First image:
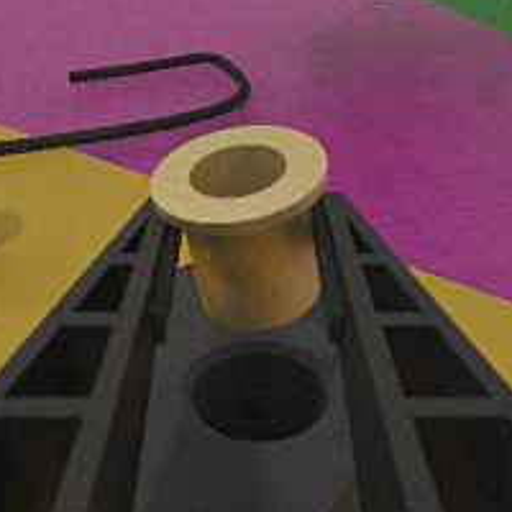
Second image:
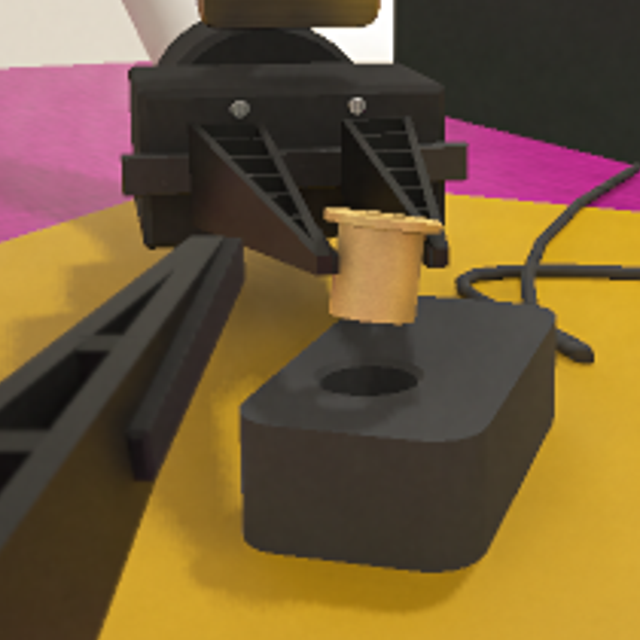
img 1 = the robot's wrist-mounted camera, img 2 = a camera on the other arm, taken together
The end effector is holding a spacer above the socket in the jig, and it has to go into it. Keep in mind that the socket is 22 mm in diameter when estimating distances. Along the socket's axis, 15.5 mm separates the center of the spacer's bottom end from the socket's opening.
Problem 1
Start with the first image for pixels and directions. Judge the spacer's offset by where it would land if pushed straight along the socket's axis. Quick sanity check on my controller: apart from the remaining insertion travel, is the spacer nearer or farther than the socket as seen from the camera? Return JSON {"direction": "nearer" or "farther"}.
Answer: {"direction": "farther"}

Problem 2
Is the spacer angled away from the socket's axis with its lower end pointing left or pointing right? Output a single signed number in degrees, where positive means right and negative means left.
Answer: 8.8

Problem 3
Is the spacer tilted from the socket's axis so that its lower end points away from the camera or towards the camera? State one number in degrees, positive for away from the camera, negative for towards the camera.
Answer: 8.4

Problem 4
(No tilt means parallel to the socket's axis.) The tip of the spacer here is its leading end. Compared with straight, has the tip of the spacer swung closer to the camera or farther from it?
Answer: farther

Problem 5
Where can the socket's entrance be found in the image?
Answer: [259, 386]

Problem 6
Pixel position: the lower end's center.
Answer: [260, 288]

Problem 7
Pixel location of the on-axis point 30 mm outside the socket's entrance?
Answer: [260, 219]

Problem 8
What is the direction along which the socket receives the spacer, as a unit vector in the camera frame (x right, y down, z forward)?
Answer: [0.00, 0.91, 0.41]

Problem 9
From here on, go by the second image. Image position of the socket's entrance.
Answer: [368, 375]

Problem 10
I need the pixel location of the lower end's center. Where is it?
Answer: [371, 316]

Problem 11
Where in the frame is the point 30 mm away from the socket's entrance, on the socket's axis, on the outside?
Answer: [367, 247]

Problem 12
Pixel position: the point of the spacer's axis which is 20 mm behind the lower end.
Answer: [382, 226]

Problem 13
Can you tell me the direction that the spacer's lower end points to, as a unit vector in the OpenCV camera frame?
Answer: [-0.12, 0.99, 0.04]

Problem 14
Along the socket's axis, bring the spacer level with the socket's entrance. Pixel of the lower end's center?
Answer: [372, 382]

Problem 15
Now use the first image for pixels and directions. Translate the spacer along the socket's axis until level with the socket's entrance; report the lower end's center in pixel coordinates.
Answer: [260, 368]
